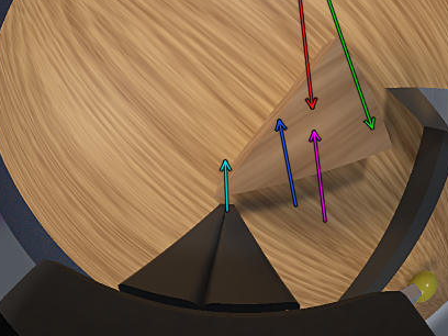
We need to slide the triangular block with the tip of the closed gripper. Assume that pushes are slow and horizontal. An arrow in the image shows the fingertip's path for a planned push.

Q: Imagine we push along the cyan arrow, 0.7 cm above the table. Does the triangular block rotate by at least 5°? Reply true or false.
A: true
